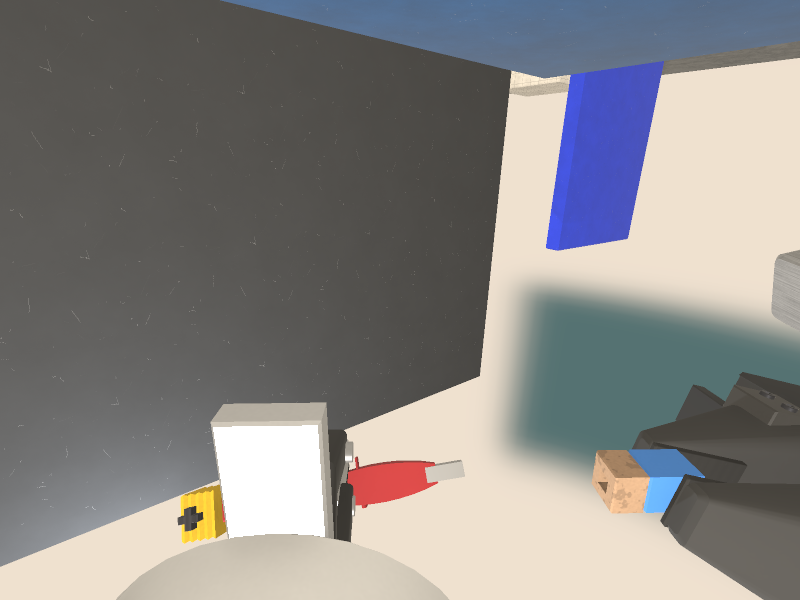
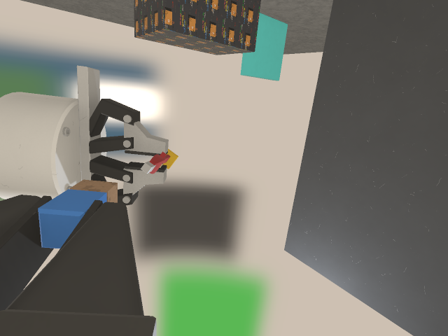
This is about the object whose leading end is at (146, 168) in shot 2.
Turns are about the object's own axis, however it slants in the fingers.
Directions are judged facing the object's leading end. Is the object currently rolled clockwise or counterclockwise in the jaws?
clockwise

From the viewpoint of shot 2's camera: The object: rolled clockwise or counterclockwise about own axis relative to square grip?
clockwise

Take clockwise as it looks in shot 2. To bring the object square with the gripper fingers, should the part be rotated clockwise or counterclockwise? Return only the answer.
counterclockwise

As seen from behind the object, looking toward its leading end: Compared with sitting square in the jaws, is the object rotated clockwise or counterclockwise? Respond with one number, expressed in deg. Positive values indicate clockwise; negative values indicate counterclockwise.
-31.4

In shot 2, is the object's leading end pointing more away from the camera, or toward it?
toward
